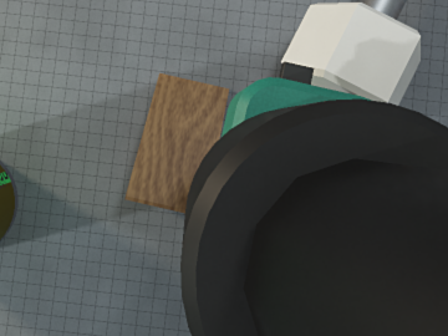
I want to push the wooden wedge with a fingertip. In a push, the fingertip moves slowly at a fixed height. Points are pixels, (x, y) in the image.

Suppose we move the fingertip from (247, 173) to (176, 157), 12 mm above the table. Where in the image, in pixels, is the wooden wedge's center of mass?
(176, 157)

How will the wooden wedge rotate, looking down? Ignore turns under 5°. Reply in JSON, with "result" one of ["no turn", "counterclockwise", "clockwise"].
{"result": "no turn"}
